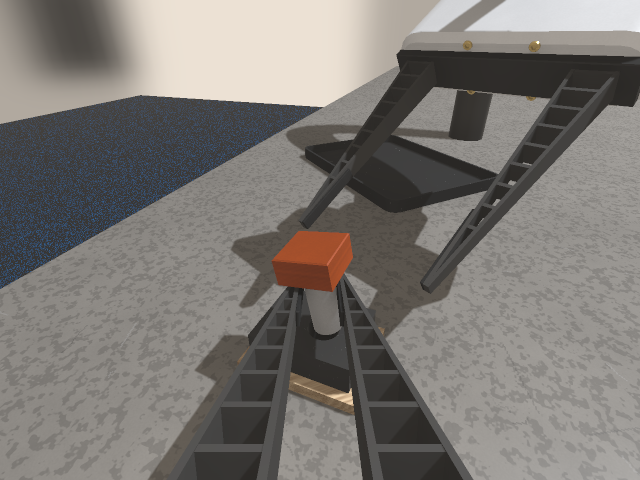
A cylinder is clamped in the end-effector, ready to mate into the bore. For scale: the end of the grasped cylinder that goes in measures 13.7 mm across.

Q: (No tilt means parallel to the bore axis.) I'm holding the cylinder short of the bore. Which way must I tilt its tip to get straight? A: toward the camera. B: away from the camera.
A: B
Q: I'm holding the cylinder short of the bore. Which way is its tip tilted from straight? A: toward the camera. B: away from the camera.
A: A
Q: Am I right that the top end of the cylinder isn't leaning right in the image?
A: Yes
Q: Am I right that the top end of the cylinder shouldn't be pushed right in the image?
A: No
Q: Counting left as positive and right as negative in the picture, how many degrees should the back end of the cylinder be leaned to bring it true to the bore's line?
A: -10°
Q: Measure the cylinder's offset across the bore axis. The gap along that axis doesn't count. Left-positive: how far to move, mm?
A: 2 mm
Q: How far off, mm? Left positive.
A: -2 mm
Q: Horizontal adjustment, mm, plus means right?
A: -2 mm
